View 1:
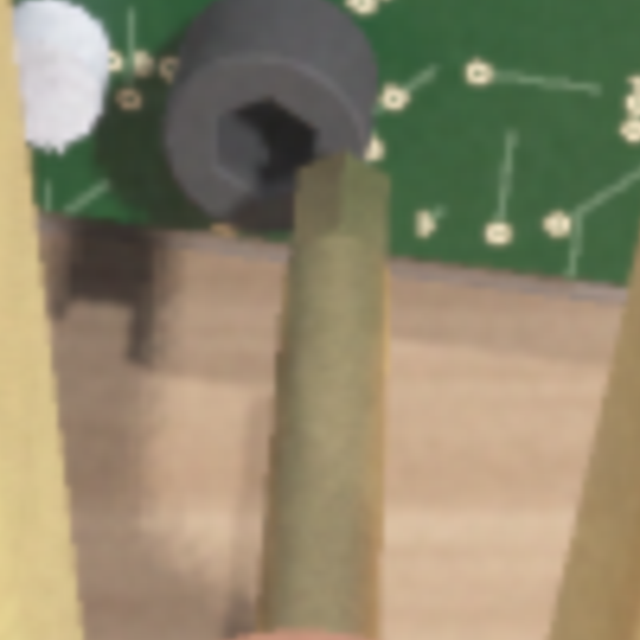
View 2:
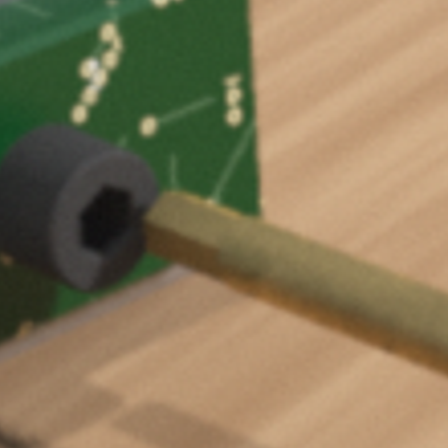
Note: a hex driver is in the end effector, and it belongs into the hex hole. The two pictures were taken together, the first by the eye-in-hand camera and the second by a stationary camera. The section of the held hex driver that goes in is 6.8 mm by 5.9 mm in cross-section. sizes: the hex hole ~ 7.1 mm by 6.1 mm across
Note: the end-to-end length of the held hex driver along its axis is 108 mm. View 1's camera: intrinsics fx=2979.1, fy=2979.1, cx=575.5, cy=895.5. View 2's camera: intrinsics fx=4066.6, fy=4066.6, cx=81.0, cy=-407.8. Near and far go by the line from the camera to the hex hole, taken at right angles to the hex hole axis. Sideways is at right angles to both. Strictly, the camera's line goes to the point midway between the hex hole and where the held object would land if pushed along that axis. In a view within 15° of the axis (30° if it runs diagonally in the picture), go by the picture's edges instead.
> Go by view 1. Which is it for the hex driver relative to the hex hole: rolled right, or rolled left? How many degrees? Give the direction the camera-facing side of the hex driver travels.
Left, 1°
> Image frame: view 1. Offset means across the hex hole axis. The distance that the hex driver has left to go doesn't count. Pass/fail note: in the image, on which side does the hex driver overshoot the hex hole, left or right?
Right
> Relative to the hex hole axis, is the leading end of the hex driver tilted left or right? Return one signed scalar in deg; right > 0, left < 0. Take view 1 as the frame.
-3
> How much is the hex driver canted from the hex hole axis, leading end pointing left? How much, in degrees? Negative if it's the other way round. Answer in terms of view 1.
3
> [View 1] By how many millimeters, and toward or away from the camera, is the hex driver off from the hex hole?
1 mm away from the camera.
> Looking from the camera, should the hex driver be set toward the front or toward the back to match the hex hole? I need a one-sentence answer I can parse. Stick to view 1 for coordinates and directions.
It should be set toward the front.
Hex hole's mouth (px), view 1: (264, 149)
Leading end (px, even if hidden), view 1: (342, 192)
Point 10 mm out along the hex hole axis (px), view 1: (248, 235)
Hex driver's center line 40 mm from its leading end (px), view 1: (319, 594)
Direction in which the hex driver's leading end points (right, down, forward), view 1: [-0.02, -0.72, 0.70]
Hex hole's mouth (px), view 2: (107, 223)
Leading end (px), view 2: (165, 222)
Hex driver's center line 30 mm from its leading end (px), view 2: (411, 320)
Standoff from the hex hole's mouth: 2 mm
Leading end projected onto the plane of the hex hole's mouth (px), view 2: (152, 216)
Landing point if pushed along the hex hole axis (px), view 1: (344, 177)
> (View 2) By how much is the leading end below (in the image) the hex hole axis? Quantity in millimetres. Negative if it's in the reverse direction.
-2
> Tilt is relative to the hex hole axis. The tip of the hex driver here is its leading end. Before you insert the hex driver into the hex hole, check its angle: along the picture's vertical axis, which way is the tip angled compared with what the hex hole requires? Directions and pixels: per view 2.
Down
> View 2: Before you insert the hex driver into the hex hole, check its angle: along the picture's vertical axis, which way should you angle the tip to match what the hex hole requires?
Up
